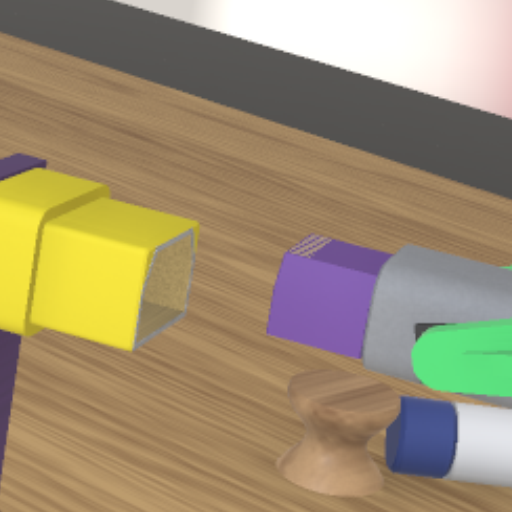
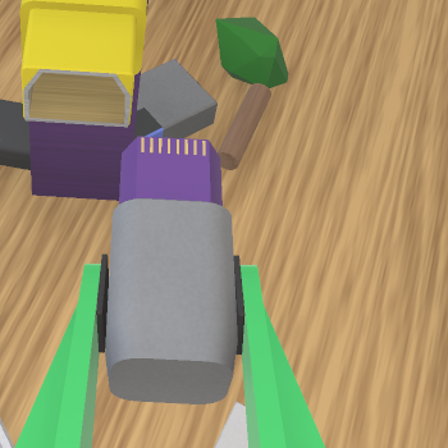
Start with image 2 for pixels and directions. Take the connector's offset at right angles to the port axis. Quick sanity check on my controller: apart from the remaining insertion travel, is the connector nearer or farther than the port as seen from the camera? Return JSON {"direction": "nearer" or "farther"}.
{"direction": "farther"}
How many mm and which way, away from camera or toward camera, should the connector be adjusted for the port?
0.7 mm toward the camera.
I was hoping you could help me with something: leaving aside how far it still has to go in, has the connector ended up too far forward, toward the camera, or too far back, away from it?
back
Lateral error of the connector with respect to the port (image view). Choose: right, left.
Right
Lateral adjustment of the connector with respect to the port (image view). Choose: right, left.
Left
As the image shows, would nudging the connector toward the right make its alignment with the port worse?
Yes
